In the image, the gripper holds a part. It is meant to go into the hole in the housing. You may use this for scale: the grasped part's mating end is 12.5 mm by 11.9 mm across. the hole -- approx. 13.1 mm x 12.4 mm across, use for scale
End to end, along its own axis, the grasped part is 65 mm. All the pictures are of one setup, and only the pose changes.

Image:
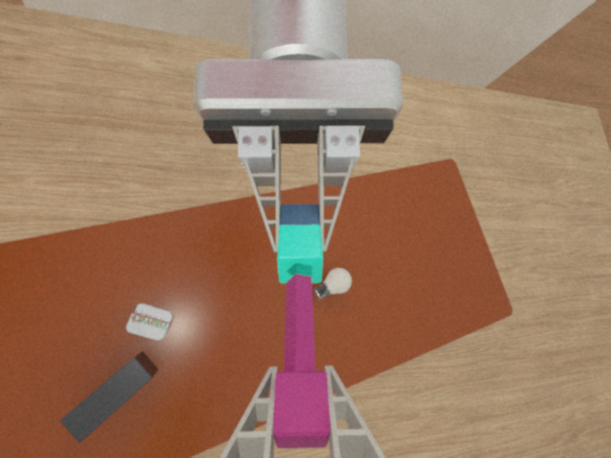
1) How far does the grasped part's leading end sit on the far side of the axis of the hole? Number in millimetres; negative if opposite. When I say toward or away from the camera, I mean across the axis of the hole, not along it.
0.0
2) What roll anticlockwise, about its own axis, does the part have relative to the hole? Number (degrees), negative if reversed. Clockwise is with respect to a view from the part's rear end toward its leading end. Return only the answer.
0

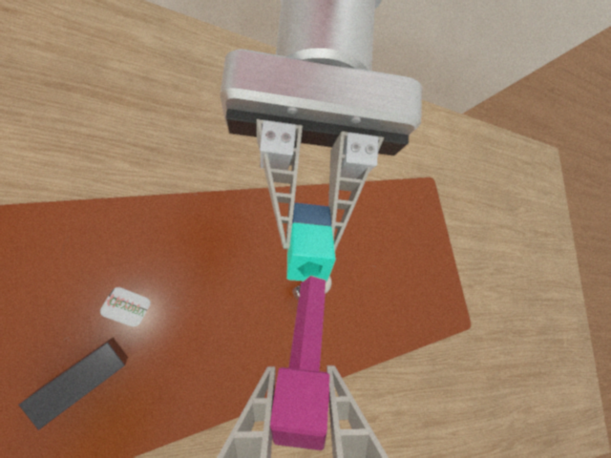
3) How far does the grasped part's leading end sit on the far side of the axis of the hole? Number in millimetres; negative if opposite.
-0.6
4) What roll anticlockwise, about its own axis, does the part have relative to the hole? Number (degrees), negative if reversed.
9

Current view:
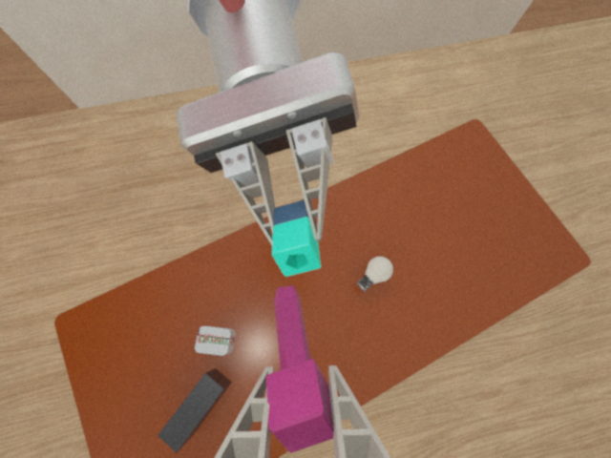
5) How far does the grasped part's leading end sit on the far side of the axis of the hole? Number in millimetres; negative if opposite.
0.7
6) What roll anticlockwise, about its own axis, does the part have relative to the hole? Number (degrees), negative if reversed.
0

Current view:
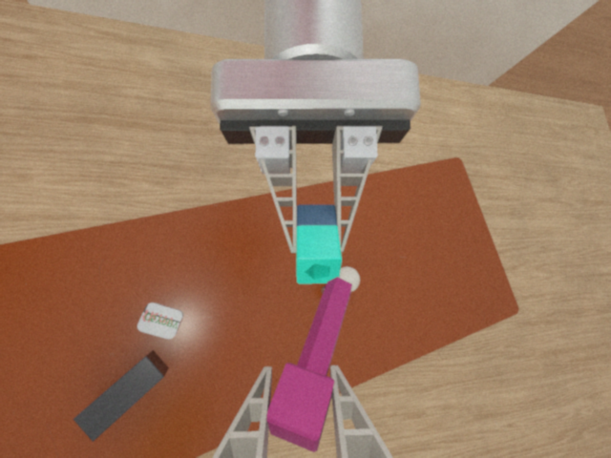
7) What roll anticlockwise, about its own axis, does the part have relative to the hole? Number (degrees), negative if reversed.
0

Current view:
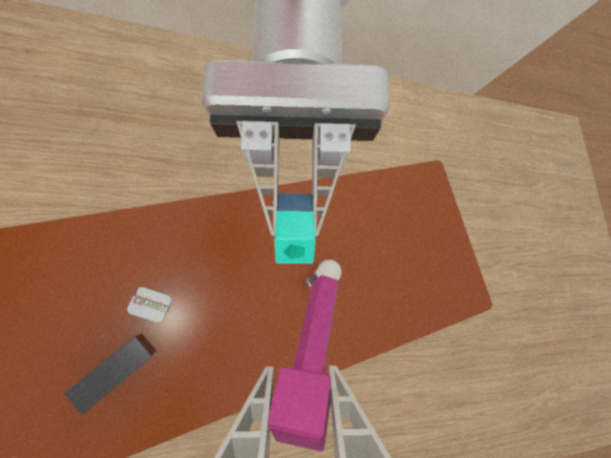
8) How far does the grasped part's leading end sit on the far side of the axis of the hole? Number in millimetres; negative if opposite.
-7.7
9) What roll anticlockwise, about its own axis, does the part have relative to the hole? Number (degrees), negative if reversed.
6

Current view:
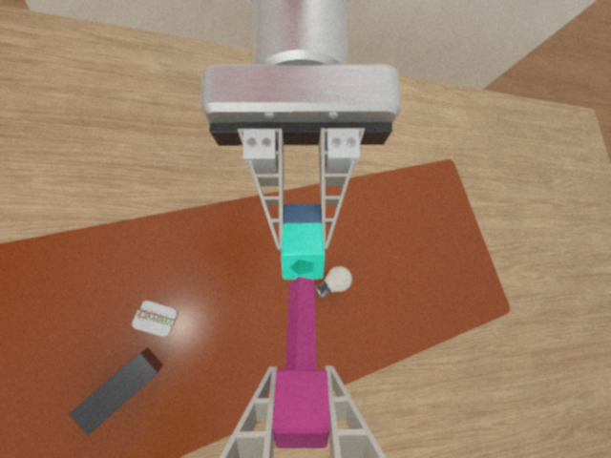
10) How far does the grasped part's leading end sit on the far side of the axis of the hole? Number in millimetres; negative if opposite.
-2.1
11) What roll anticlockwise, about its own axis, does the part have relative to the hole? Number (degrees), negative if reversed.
0

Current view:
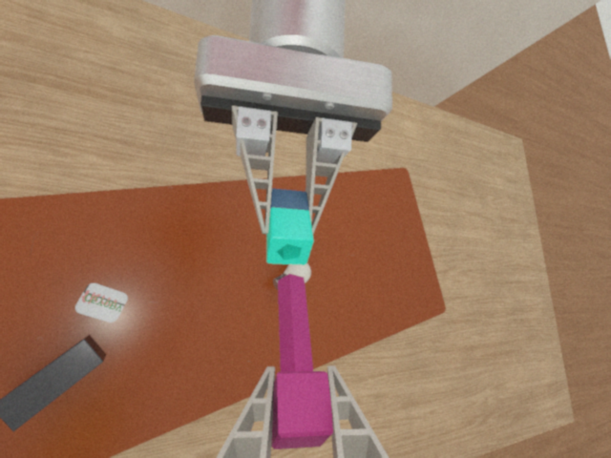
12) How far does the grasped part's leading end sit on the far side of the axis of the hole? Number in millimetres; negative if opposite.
0.1
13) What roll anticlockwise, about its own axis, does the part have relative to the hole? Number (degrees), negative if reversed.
0

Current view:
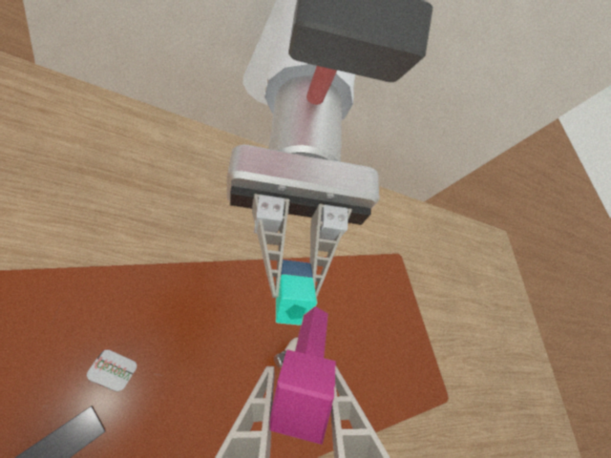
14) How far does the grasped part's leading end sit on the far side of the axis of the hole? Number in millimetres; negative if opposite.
-19.0
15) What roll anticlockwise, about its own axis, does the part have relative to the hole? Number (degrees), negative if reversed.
1
